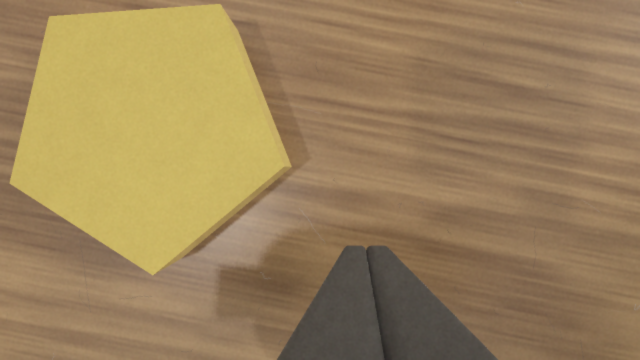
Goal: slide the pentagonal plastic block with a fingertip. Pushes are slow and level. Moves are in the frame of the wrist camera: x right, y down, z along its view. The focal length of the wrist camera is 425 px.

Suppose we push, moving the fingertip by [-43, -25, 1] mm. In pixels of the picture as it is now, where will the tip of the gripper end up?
[215, 164]

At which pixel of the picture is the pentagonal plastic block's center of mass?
[158, 133]

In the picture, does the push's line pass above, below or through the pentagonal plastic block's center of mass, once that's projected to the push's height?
Through it

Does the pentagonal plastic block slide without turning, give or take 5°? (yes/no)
yes
